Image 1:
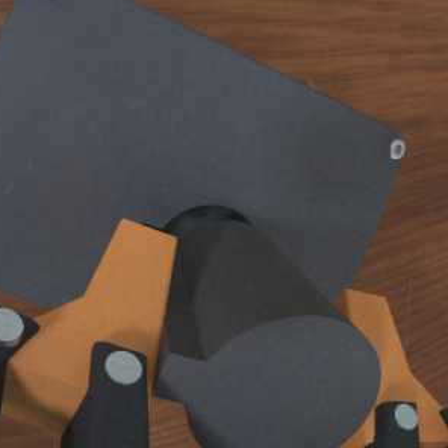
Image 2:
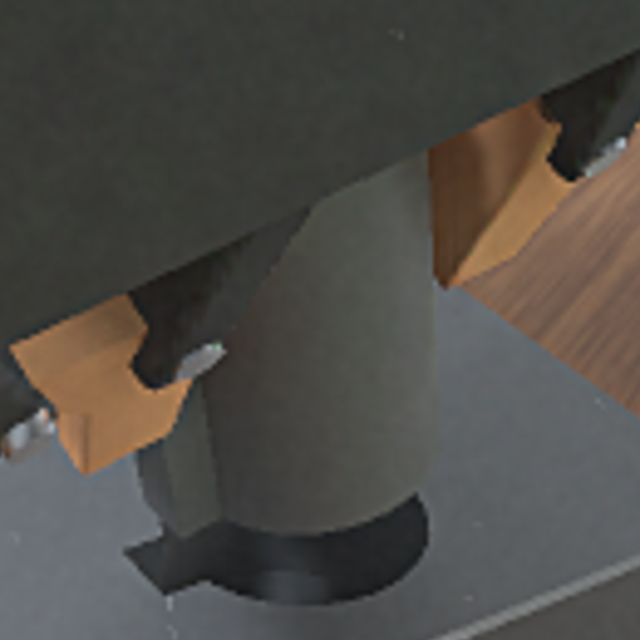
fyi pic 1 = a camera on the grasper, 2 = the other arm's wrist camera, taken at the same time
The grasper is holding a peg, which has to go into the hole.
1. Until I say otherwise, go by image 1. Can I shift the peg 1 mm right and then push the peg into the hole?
No. That move goes the wrong way. Swing the peg's back end 10° right and 4° down in the image, pivoting on its leading end. Shift the peg 1 mm left. Then guide it straight in.
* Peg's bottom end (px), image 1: [224, 276]
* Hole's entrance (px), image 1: [206, 260]
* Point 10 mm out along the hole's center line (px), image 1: [220, 275]
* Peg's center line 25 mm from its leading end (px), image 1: [247, 323]
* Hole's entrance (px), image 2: [295, 518]
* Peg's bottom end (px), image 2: [309, 441]
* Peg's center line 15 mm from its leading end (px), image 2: [296, 331]
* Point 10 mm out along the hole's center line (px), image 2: [301, 444]
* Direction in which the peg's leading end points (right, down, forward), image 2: [0.09, 0.73, 0.68]
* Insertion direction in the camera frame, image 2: [-0.06, 0.80, 0.59]
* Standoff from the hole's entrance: 10 mm
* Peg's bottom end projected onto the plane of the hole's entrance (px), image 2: [303, 515]
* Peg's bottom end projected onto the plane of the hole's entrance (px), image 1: [210, 261]

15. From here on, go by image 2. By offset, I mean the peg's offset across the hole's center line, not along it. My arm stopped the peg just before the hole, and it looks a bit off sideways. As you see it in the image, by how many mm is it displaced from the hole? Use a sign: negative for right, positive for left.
-1 mm

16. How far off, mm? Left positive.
-1 mm
